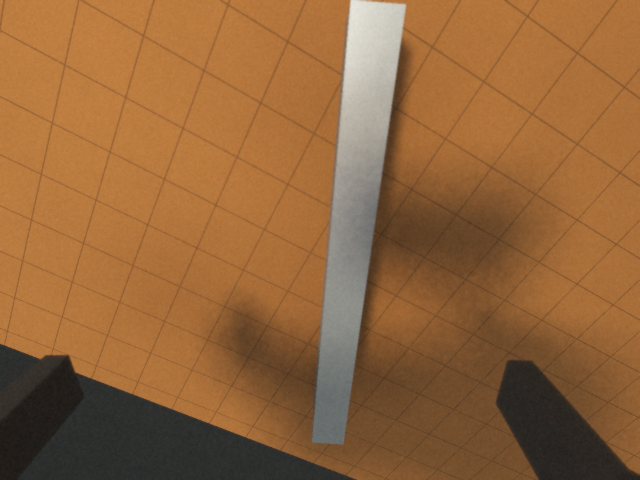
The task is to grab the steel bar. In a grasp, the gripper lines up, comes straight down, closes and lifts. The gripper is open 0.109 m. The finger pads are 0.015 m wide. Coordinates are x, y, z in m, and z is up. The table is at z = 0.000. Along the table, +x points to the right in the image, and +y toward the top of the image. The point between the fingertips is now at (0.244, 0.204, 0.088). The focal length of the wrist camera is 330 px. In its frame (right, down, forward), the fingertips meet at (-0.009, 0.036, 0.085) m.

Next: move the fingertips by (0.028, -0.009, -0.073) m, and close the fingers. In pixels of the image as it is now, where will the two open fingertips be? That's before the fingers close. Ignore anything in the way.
(249, 273) and (481, 275)

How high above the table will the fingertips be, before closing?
0.015 m

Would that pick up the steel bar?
Yes.

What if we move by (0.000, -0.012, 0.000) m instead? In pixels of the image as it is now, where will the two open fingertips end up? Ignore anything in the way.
(89, 410) and (491, 416)

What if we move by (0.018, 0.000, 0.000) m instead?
(144, 378) and (571, 383)

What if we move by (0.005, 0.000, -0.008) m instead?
(112, 356) and (503, 361)

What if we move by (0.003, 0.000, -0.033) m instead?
(150, 304) and (461, 307)

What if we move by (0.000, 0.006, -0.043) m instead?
(153, 275) and (447, 277)

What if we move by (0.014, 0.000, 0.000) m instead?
(128, 378) and (555, 383)
